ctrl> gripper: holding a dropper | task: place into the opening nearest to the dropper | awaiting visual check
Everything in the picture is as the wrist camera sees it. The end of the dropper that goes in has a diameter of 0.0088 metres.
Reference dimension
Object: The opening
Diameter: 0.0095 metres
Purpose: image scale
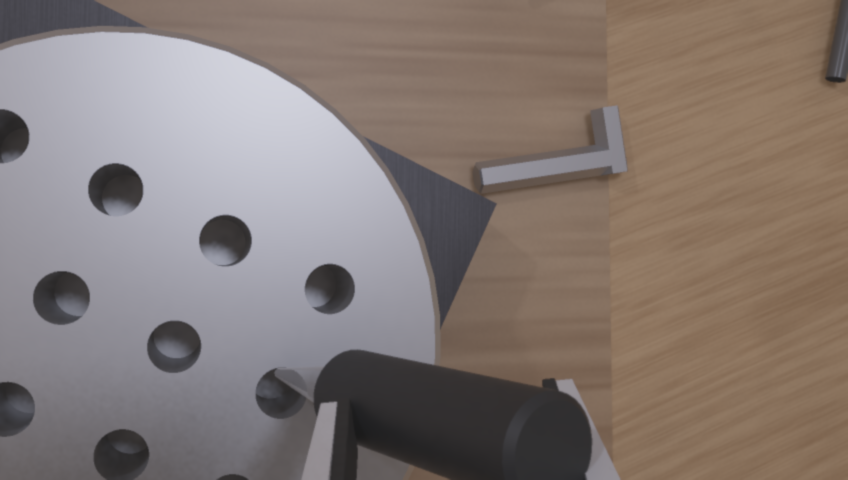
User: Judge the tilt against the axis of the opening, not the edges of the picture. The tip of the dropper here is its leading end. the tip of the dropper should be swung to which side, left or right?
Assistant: right
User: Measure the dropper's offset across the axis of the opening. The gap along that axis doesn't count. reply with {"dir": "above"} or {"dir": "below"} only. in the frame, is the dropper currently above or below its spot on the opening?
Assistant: {"dir": "above"}
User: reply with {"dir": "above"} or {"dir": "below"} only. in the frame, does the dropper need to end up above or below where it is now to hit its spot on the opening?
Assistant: {"dir": "below"}
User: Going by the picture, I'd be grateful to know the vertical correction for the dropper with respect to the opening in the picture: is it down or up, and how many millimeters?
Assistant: Down, 4 mm
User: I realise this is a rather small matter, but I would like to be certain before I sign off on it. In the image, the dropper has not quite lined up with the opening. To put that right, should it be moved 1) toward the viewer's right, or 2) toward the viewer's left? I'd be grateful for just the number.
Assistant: 1
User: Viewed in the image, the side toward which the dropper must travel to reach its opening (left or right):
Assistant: Right
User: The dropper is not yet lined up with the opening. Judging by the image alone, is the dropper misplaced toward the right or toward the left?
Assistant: Toward the left
